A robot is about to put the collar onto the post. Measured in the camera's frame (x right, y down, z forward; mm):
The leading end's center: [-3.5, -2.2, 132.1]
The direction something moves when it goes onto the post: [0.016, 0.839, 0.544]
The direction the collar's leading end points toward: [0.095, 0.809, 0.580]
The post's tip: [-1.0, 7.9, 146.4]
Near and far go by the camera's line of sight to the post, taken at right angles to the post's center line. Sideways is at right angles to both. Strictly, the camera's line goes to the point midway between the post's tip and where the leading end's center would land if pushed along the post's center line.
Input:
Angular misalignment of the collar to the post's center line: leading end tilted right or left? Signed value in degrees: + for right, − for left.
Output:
5

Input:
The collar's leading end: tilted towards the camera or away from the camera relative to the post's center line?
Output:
away

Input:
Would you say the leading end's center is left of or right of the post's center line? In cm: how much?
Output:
left, 0.24 cm

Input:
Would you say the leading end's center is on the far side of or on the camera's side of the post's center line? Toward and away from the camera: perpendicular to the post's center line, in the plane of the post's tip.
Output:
camera's side
